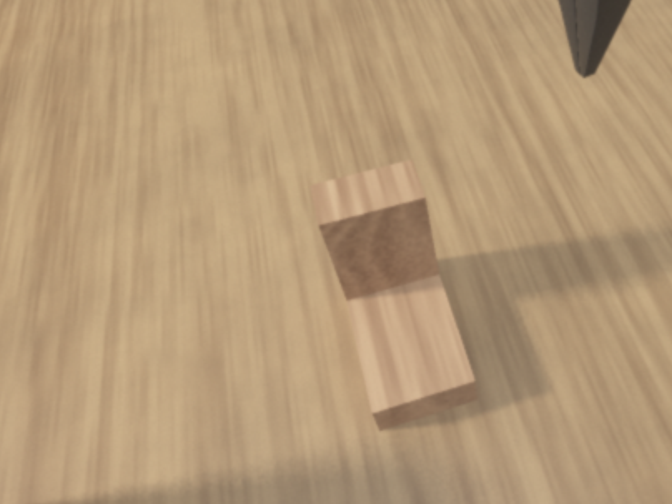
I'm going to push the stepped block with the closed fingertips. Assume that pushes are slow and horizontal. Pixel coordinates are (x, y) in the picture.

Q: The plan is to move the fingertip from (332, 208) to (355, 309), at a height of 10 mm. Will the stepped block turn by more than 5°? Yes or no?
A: Yes
